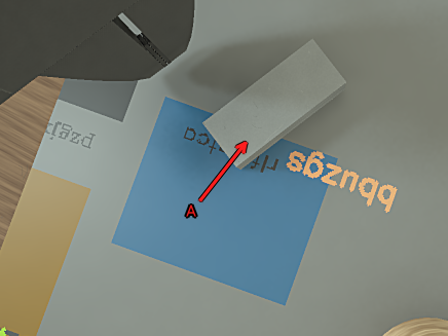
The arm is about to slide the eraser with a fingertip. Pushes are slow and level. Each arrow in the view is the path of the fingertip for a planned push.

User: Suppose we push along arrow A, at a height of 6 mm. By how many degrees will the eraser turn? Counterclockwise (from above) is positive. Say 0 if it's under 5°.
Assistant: 0

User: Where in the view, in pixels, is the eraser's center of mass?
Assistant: (275, 106)

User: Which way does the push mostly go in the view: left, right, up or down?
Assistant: up
